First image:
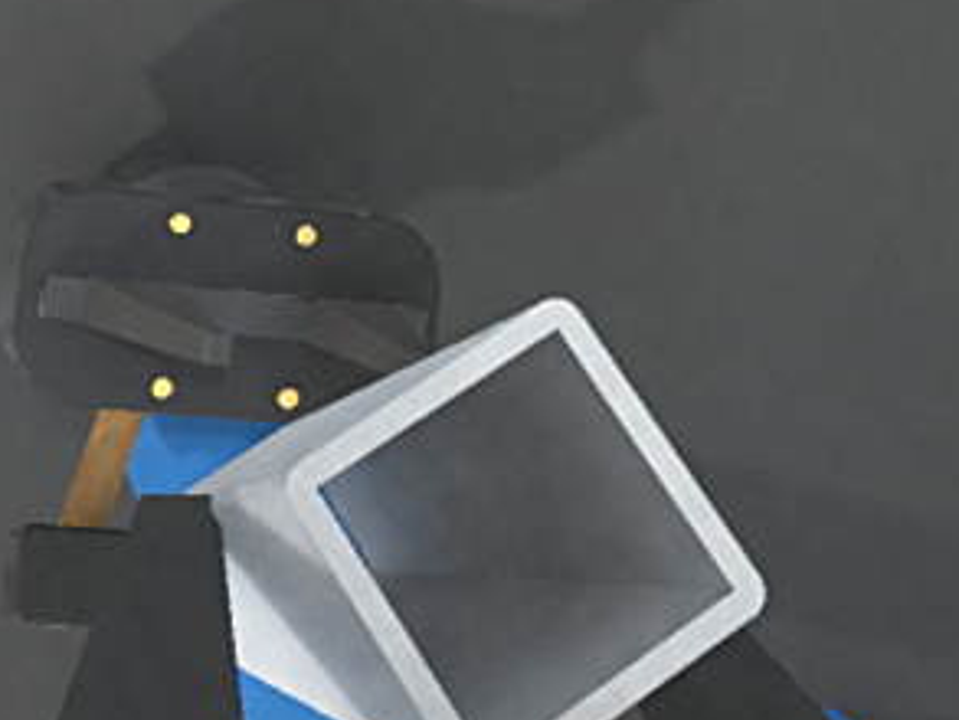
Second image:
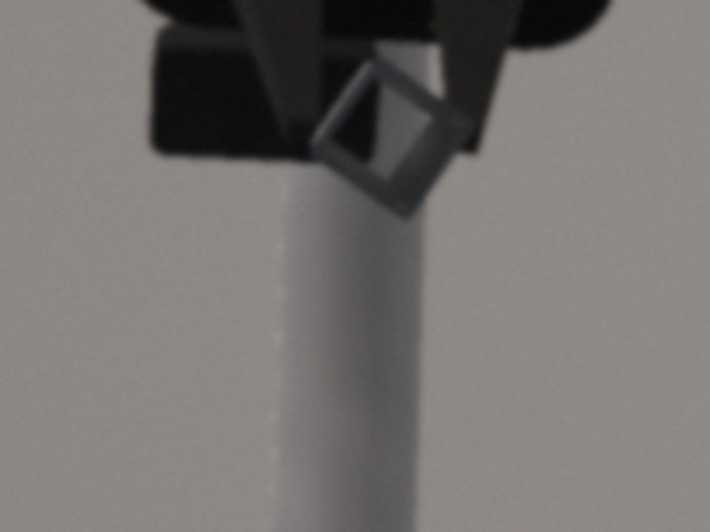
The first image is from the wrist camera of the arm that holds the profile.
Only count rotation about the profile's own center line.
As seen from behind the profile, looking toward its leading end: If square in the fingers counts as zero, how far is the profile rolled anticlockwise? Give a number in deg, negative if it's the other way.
32
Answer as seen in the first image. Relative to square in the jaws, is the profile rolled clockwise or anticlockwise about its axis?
Anticlockwise
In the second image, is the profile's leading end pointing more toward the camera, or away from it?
Toward
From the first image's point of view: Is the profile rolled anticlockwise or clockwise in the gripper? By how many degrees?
32° anticlockwise
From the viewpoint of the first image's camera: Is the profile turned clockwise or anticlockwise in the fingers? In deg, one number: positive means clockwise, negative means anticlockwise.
-32
